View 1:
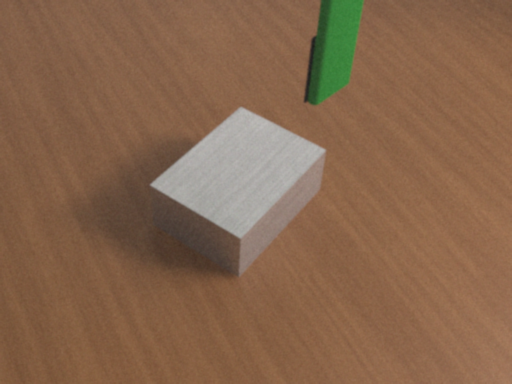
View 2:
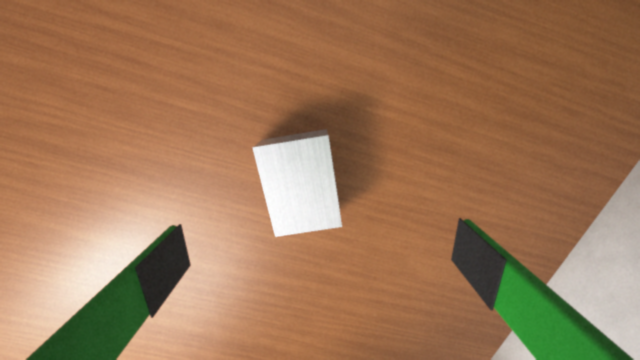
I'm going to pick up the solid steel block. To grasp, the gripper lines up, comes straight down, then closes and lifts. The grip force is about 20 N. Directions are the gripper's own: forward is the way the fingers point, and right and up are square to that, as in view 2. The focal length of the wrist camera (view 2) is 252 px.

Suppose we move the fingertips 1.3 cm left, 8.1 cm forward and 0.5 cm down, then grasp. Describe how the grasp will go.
It's held firmly, and lifts cleanly.

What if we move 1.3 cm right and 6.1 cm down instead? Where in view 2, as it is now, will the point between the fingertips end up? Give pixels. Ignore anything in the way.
(351, 353)

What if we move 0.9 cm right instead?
(342, 241)
